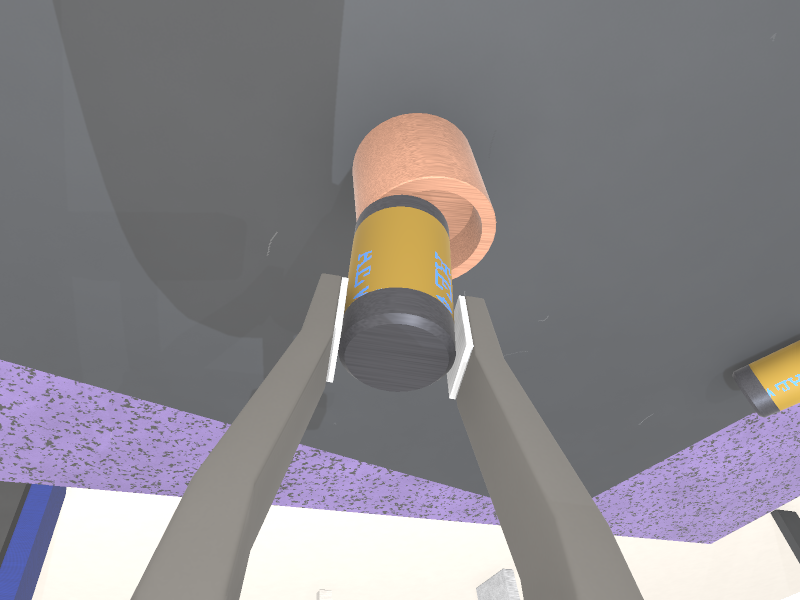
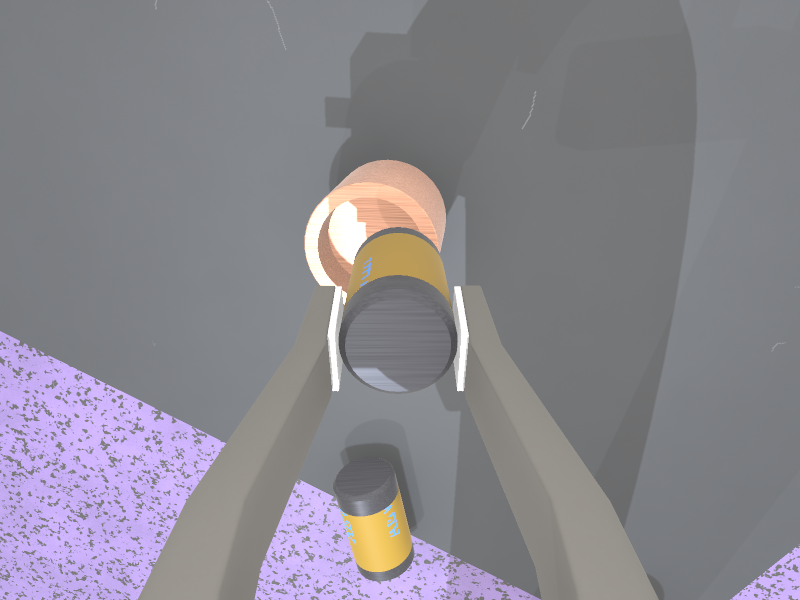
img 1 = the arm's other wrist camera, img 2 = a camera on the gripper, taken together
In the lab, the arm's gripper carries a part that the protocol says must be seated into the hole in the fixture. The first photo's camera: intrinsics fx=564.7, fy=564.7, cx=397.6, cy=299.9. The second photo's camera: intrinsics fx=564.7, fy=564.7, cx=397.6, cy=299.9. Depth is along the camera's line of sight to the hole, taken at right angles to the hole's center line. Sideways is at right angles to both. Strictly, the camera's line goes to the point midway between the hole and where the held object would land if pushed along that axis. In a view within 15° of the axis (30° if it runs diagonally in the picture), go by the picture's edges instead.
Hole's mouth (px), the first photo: [427, 236]
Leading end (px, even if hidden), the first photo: [402, 231]
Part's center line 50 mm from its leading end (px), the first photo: [397, 335]
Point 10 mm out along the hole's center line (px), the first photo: [431, 254]
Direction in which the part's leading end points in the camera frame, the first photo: [0.03, -0.69, 0.72]
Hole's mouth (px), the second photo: [370, 250]
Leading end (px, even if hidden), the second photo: [398, 268]
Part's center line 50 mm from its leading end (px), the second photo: [398, 331]
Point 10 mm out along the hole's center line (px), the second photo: [365, 259]
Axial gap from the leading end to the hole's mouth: 4 mm
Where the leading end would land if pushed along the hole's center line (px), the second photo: [399, 264]
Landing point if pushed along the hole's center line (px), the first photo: [400, 223]
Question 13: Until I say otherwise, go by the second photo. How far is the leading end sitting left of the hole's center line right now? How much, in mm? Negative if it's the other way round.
-12
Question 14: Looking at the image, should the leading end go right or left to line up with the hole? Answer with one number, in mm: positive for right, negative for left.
-12
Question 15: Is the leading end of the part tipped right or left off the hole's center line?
Left
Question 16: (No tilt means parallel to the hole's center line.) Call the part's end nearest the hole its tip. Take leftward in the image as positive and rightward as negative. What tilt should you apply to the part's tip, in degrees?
-7°
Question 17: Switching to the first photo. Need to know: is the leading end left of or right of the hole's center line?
Left
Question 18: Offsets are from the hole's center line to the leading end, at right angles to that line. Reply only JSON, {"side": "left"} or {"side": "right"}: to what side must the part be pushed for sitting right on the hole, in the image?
{"side": "right"}
